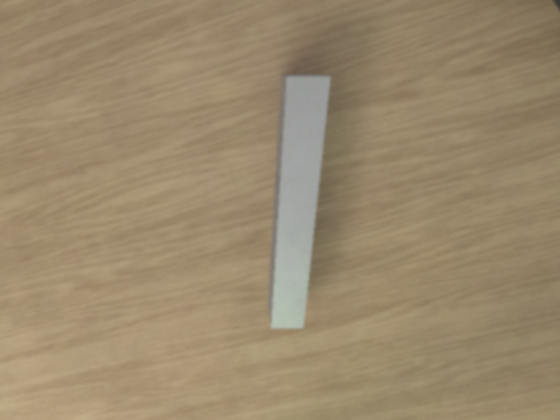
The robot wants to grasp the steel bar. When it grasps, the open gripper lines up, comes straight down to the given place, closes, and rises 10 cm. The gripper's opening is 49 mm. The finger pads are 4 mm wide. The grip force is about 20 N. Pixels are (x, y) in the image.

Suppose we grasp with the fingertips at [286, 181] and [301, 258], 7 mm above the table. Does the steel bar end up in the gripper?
No.
